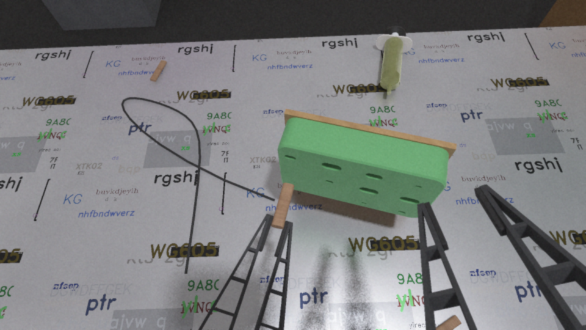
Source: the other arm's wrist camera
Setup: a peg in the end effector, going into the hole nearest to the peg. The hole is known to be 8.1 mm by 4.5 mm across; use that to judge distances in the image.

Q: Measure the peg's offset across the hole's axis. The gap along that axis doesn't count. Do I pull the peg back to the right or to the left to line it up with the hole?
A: left
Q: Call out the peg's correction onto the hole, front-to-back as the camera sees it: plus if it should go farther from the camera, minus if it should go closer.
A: +3 mm
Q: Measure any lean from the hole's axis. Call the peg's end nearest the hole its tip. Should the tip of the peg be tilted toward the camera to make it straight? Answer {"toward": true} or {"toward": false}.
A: {"toward": true}
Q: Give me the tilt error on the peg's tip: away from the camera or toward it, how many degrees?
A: Away from the camera, 8°
